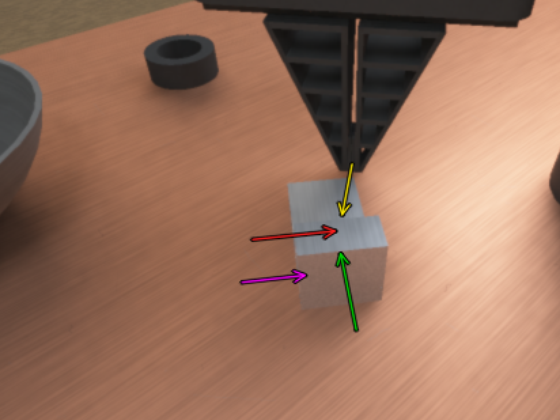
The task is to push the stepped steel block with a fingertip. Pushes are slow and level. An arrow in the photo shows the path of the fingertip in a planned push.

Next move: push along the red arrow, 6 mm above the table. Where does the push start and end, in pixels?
From (252, 239) to (334, 231)

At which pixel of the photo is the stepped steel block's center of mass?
(333, 243)

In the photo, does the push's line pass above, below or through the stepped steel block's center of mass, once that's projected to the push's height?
Above it

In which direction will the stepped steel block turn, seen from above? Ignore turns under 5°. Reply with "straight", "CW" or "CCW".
CW
